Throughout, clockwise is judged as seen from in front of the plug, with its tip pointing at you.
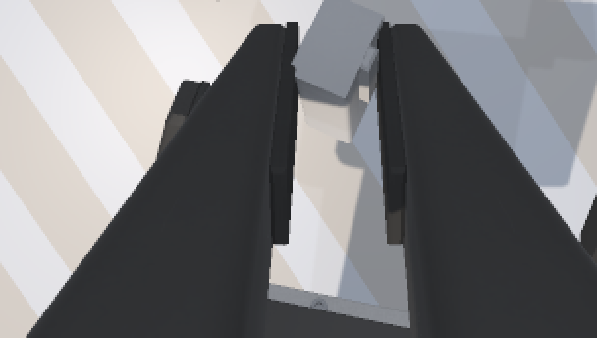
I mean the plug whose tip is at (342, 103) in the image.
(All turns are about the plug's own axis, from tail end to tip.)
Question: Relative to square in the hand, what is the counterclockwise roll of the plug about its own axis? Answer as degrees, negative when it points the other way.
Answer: 25
